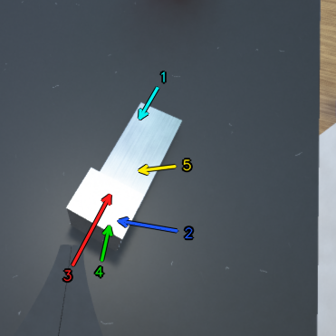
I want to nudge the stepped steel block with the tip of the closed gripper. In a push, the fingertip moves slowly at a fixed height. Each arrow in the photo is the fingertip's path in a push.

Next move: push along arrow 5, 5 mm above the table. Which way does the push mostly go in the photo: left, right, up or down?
left

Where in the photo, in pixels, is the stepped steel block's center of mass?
(119, 186)

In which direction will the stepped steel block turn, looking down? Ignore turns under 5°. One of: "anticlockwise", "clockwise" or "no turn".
anticlockwise
